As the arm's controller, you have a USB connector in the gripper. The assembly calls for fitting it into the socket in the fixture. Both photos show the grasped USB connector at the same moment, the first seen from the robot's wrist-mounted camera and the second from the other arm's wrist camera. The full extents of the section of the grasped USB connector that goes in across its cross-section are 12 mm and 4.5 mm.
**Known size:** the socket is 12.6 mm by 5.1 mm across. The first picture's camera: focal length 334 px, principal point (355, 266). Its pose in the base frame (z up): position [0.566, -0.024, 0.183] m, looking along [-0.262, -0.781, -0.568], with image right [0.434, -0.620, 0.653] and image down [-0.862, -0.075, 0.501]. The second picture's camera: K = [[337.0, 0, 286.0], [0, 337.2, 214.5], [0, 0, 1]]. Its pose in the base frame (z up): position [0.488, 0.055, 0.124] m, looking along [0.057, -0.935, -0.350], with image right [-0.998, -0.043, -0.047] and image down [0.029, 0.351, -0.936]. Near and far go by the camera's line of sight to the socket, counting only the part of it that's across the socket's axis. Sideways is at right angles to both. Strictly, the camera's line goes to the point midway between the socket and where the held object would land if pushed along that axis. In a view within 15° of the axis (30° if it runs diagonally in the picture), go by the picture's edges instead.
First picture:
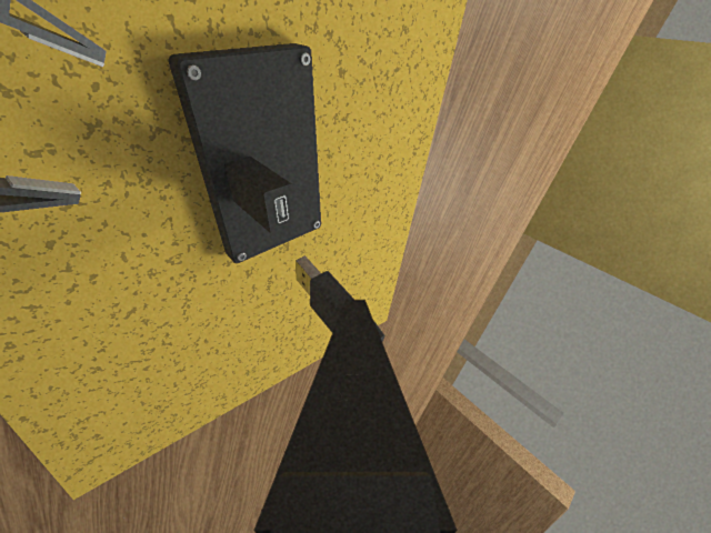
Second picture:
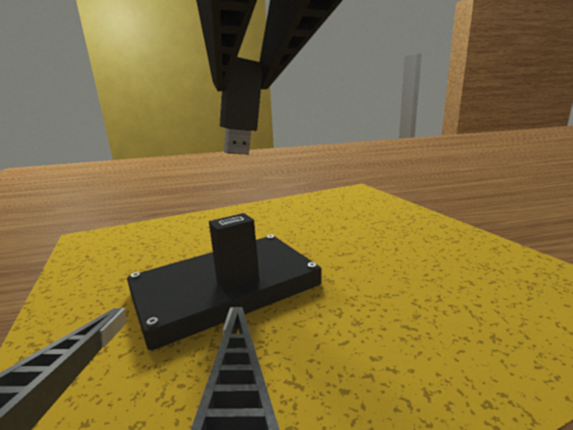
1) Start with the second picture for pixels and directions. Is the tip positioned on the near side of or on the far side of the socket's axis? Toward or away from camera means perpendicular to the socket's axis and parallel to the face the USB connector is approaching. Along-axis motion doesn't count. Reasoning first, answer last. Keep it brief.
The second picture: tip at (236, 153), socket at (231, 220)
The first picture: tip at (300, 267), socket at (281, 209)
Let g be the gap along the axis, d the offset away from the second picture's camera, and s the offset to the right in the second picture
s ≈ 6.5 mm
In the second picture it looks 32.8 mm out along the axis: 0.94 g + 0.35 d - 0.01 s = 32.8
In the first picture it looks 13.5 mm across the axis (down is positive): -0.51 d + 0.86 s = 13.5
Solving: g = 40.7 mm, d = -15.5 mm
Answer: Near side
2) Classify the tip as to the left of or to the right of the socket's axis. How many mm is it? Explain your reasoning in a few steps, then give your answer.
Tip at (236, 153), socket at (231, 220)
Gap along the axis ≈ 40.9 mm
Pushed straight in, it lands at (244, 229)
Its miss has a component of 11.8 px right
Scale that way ≈ 1.8 px/mm
Offset = 11.8 / 1.8 = 6.6 mm
Answer: 6.6 mm right
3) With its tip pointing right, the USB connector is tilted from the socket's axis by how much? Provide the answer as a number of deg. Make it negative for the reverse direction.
-10
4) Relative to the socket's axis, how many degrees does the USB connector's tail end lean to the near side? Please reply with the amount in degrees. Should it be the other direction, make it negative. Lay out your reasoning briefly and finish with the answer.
If it were straight, the USB connector would be seen about 80° from end-on
It's seen about 84° from end-on
Its tail end leans 84 - 80 = 4° to the far side, so its tip points to the near side
Answer: -4
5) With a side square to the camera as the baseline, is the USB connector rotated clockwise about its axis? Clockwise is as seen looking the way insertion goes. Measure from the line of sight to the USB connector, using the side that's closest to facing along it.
No
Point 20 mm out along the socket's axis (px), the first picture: (305, 227)
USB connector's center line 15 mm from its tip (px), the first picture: (322, 293)
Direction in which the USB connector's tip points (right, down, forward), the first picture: [-0.63, -0.64, 0.45]
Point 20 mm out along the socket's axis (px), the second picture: (227, 187)
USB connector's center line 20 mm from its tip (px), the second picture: (239, 112)
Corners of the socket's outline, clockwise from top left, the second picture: (219, 221), (239, 216), (243, 219), (222, 224)
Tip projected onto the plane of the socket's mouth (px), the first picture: (250, 222)
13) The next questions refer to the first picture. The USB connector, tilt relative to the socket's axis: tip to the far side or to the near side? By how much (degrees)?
8 degrees to the near side
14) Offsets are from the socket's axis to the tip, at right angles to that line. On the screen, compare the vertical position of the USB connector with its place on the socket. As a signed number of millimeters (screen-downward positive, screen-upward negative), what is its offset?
+14.1 mm
